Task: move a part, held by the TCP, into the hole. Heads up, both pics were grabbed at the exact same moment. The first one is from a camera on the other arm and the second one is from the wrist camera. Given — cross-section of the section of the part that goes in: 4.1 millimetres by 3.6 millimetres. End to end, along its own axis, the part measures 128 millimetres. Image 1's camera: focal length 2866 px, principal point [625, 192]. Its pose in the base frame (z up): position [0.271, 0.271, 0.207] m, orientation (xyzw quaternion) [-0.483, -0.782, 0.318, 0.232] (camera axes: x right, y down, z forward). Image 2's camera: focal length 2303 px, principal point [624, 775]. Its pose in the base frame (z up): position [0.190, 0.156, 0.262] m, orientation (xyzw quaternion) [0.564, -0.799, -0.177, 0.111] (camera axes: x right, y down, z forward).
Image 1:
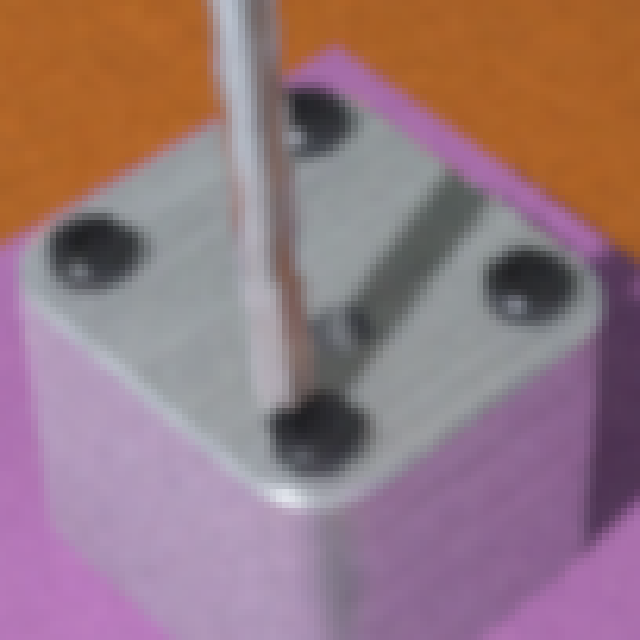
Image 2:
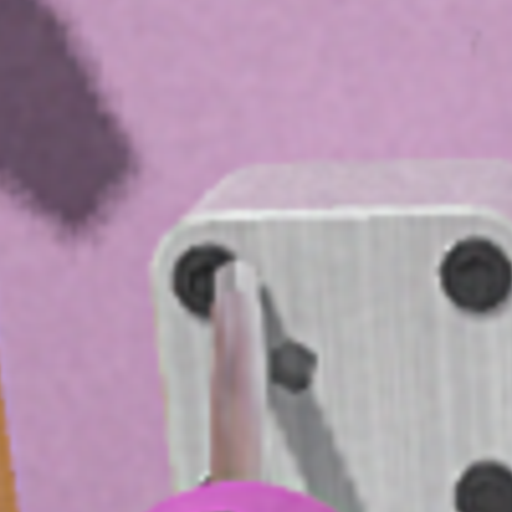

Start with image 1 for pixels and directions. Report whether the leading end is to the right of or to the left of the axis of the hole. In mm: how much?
3.7 mm left
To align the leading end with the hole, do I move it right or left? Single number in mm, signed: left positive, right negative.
-3.7
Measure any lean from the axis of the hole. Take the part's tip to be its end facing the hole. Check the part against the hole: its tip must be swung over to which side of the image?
Left
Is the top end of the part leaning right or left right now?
Left
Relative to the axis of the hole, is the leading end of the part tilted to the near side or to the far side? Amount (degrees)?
10° to the near side
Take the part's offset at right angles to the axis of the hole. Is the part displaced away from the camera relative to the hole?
No
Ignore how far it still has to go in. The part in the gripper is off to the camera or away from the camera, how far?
To the camera, 8.1 mm.
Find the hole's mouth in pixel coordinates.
[340, 329]
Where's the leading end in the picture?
[285, 390]
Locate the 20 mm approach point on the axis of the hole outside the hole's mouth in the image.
[336, 111]
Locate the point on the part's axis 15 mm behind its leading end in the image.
[263, 200]
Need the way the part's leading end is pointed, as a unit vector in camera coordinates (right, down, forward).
[0.02, 0.83, 0.56]
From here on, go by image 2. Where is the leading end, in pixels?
[236, 281]
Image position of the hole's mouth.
[293, 366]
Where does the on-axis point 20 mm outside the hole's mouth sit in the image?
[254, 428]
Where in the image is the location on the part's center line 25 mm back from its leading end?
[238, 371]
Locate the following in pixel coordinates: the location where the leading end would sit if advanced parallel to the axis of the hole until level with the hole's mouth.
[242, 274]
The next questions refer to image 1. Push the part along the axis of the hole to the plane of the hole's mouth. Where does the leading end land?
[286, 419]
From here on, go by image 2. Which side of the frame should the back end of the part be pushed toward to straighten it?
Left
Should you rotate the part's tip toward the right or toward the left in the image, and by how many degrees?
Toward the right, 10°
